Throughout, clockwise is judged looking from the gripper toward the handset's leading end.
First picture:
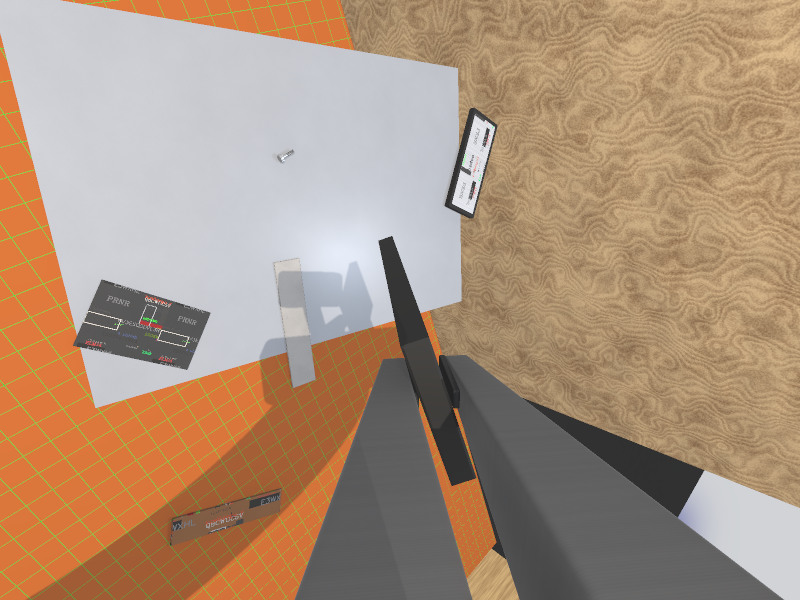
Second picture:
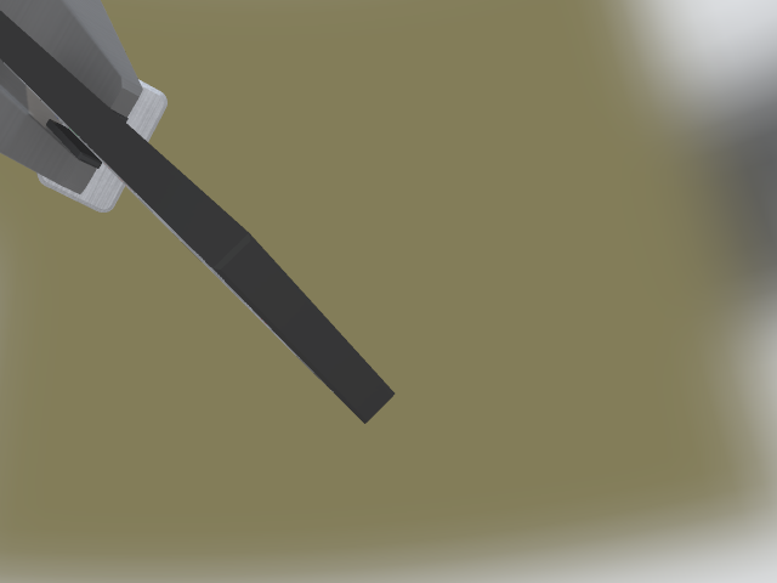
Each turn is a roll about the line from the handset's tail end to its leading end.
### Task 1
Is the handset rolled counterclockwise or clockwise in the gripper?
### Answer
counterclockwise
